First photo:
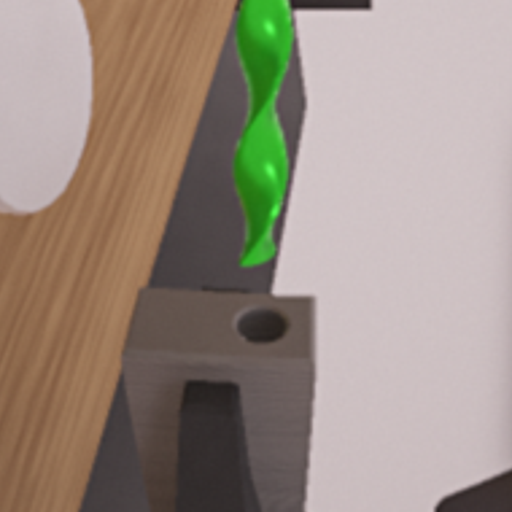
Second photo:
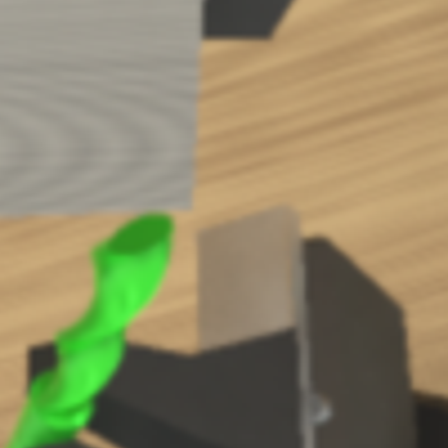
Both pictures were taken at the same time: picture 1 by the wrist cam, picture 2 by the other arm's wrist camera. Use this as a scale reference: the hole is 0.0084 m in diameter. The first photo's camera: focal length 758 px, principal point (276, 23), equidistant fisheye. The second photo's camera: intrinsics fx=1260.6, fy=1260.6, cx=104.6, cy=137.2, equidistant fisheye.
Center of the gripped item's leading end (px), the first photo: (257, 256)
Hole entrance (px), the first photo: (261, 323)
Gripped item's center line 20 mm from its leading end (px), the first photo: (261, 127)
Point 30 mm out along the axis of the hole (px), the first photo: (262, 177)
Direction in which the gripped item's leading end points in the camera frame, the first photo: [-0.03, 0.99, 0.14]
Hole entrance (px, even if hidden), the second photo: (77, 122)
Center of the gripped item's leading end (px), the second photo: (141, 233)
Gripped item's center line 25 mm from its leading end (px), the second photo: (87, 346)
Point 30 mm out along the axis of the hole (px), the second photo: (92, 291)
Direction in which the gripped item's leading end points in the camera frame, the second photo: [0.22, -0.56, -0.80]
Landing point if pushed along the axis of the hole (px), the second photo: (139, 116)
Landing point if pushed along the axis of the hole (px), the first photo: (257, 345)

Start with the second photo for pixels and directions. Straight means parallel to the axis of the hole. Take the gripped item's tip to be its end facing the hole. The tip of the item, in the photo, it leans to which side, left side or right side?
right
